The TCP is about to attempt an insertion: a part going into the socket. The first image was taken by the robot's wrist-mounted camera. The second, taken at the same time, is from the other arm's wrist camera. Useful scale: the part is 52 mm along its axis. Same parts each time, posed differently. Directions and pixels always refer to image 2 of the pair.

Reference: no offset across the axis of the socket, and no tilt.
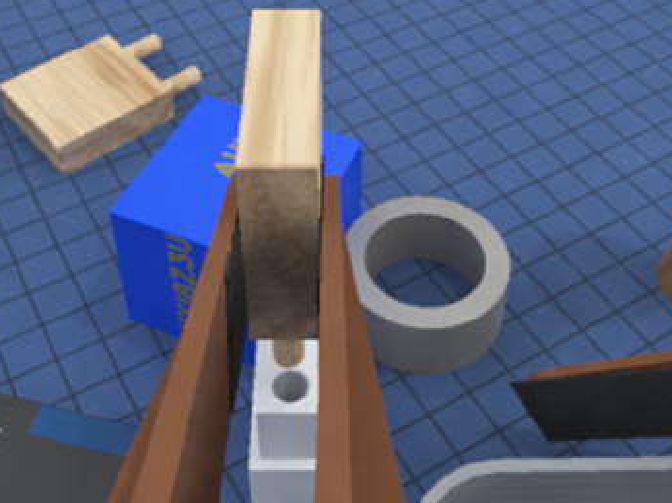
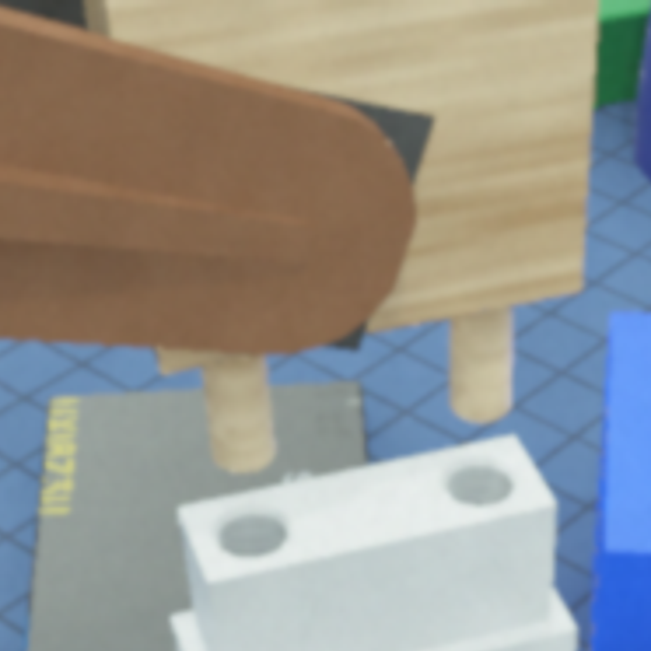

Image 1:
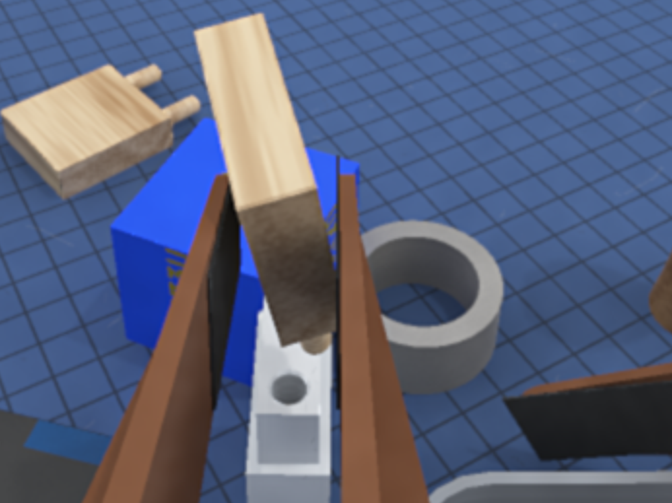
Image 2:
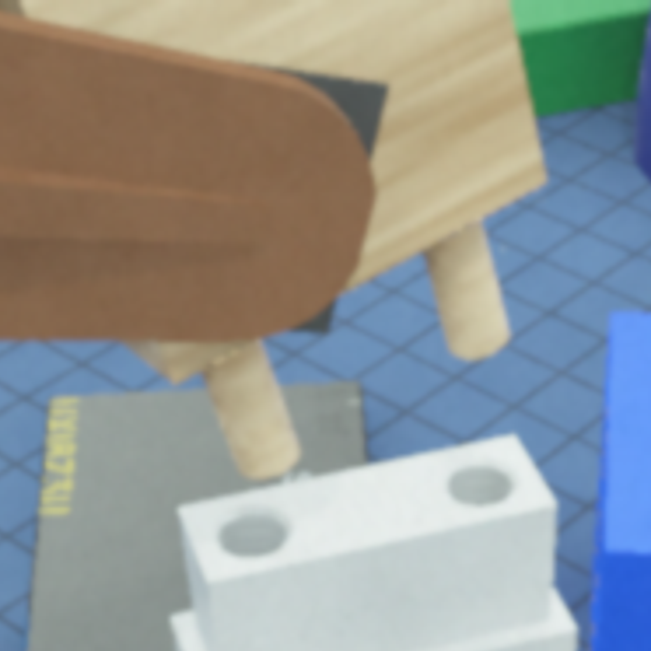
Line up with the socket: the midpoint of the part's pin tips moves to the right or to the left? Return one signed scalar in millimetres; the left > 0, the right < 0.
1.3
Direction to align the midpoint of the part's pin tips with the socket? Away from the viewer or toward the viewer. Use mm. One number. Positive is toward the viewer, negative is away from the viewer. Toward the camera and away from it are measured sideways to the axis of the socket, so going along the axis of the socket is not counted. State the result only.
-1.6
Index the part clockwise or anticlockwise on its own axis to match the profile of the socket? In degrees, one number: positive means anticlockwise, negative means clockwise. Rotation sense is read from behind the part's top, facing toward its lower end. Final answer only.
-14.3
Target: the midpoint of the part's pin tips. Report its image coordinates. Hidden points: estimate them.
(377, 404)
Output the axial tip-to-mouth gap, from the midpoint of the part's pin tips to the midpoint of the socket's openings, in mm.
12.4

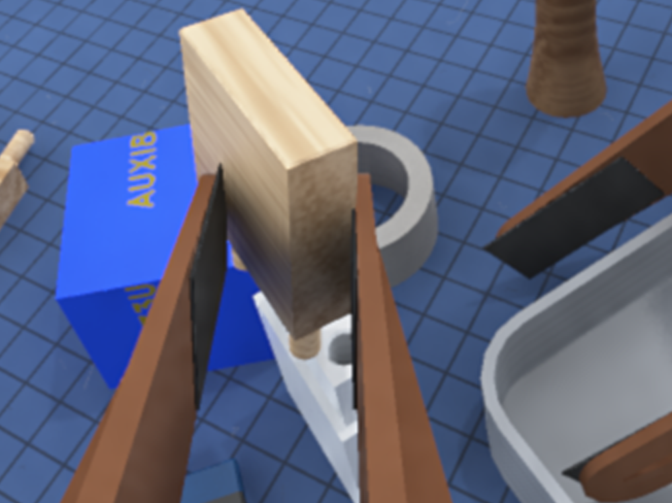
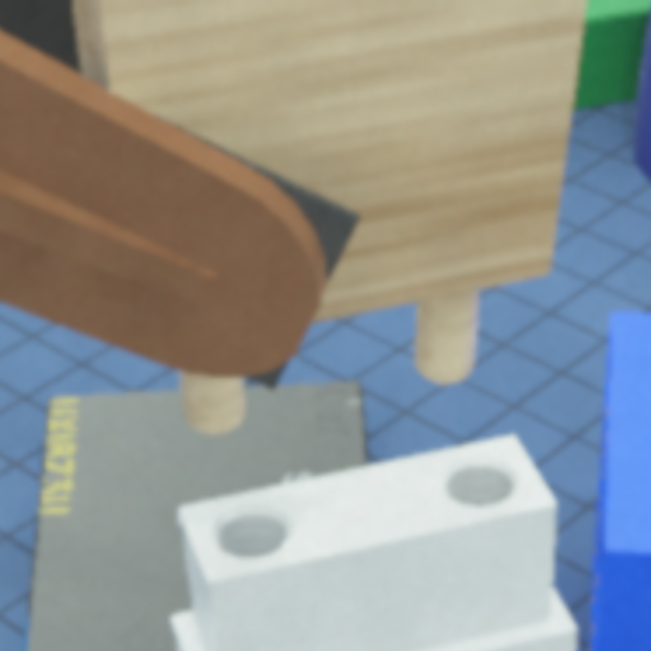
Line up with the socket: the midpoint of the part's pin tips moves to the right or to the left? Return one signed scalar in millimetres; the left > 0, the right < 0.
-2.8
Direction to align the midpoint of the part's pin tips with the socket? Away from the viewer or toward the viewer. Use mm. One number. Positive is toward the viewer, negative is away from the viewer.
7.0
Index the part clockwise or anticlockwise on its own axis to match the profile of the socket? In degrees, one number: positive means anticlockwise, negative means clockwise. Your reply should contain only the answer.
-1.2
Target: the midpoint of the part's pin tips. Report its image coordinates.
(330, 390)
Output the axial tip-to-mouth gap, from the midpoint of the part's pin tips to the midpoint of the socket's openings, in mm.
8.0
